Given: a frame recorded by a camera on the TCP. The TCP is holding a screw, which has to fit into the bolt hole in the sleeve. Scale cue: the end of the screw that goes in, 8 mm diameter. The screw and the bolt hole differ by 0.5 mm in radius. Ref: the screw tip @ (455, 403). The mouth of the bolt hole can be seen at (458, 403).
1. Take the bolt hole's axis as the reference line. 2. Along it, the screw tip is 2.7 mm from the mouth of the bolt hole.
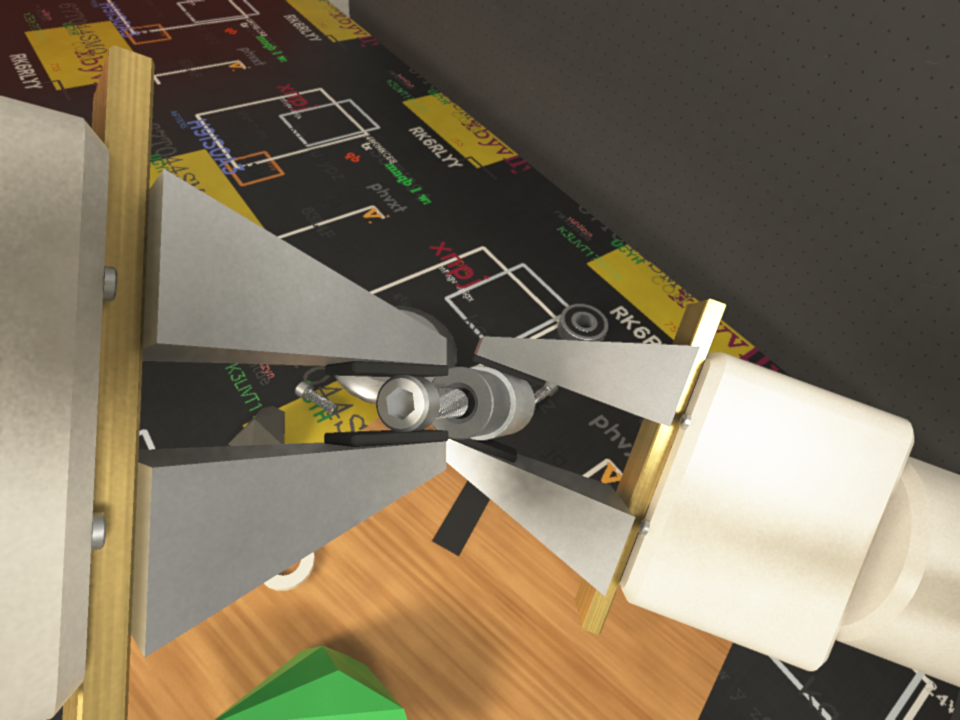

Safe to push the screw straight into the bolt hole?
Yes. It's lined up and straight, so slide it straight in.
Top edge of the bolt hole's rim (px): (458, 386)
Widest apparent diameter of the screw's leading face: 28 px
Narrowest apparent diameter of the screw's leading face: 26 px
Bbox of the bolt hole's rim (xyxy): [443, 386, 473, 419]
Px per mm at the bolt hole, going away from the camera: 3.4
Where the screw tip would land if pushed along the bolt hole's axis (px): (458, 403)
